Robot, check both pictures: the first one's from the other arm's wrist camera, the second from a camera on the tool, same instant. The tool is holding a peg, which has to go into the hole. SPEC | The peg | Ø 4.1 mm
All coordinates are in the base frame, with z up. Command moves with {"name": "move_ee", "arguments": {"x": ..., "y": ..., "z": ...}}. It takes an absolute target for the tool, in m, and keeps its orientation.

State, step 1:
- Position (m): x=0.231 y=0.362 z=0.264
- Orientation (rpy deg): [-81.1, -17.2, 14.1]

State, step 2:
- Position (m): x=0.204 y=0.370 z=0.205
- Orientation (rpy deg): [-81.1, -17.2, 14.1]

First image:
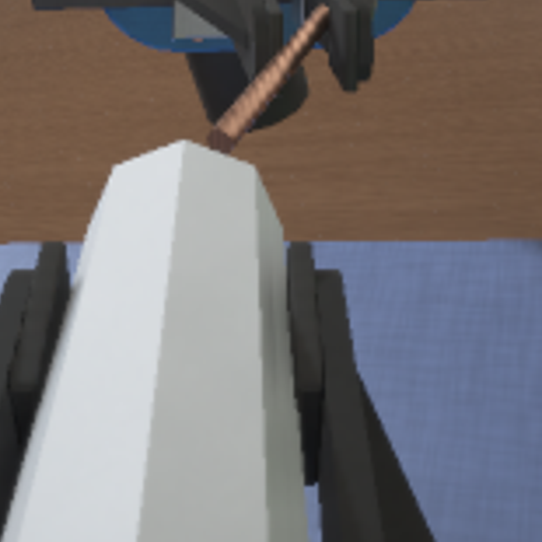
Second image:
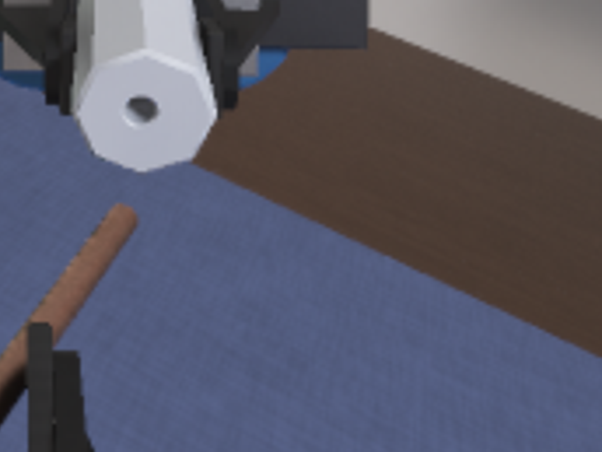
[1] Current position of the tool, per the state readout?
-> x=0.204 y=0.370 z=0.205

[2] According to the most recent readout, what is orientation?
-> [-81.1, -17.2, 14.1]
